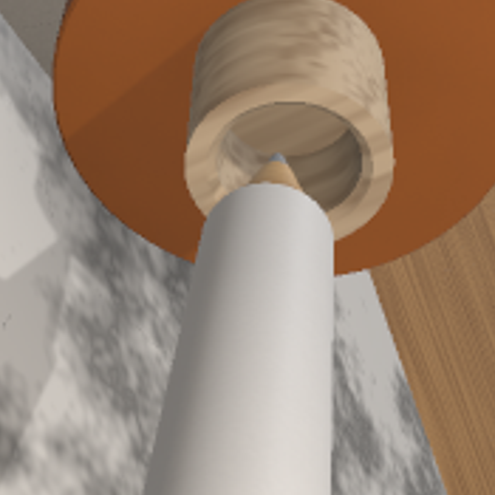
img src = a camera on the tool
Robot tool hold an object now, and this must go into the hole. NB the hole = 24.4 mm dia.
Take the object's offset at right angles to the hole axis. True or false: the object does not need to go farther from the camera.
False
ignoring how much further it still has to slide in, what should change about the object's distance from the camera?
make it farther
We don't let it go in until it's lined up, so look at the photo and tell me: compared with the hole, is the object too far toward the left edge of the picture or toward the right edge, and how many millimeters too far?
Toward the left edge, 1.9 mm
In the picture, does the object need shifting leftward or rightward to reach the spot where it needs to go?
It needs shifting rightward.
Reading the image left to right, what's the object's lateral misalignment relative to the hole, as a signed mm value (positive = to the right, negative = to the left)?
-1.9 mm
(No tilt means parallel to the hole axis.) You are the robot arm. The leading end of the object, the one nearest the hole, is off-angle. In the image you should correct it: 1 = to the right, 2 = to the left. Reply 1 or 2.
2
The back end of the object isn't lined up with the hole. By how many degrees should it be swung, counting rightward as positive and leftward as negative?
+2.3°
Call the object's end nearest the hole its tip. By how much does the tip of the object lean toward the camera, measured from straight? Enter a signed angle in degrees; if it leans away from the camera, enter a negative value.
-15.0°
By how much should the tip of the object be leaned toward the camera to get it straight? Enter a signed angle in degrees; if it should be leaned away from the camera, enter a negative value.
15.0°
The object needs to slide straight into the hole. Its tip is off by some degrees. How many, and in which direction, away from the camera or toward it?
15.0 degrees, away from the camera.
